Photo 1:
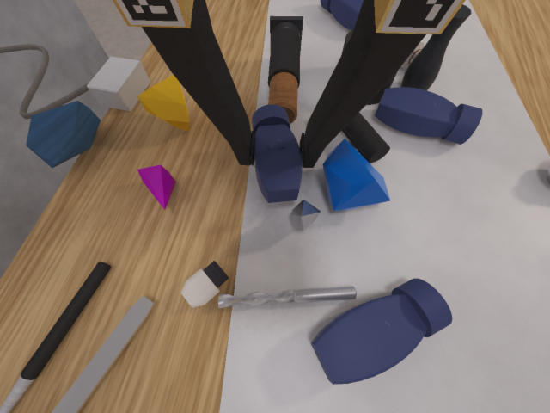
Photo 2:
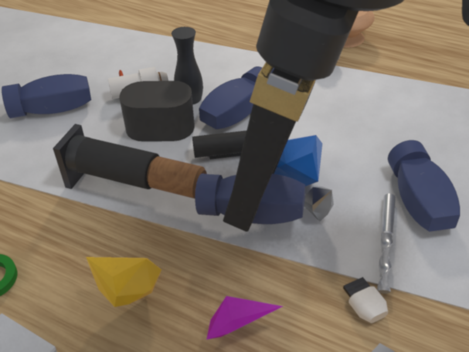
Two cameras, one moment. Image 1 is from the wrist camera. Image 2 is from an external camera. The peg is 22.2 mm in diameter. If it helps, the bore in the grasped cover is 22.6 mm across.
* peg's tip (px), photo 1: (282, 116)
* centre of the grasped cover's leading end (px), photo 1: (269, 119)
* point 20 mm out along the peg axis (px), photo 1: (281, 137)
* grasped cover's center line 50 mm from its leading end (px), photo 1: (278, 173)
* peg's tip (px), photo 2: (201, 183)
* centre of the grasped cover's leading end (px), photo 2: (200, 194)
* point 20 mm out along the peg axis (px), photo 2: (230, 190)
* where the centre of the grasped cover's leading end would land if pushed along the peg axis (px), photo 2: (196, 193)
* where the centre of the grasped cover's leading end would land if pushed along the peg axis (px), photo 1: (270, 117)
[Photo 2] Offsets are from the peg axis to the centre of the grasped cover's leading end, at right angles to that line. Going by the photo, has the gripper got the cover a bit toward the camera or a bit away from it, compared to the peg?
A bit toward the camera, 6 mm.
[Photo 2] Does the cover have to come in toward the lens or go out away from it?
out
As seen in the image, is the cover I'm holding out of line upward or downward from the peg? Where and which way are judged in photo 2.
downward
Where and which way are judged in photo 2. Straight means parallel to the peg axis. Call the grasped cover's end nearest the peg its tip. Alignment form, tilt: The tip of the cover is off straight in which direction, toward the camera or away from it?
The tip is off straight by 4° toward the camera.
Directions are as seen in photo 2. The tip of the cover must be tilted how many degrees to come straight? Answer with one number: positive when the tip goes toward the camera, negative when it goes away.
-4°
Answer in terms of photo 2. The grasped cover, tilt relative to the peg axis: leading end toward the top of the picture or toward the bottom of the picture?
down
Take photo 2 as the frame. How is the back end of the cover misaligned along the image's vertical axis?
Tilted up
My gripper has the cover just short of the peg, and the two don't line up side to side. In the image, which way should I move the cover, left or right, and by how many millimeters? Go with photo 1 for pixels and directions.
Right, 9 mm
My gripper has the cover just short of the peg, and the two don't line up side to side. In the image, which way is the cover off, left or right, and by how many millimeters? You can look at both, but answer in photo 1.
Left, 9 mm
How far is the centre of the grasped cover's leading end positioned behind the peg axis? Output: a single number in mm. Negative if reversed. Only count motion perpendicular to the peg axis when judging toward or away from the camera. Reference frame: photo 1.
+1
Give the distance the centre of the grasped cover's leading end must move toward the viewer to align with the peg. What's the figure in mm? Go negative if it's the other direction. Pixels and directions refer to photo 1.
+1
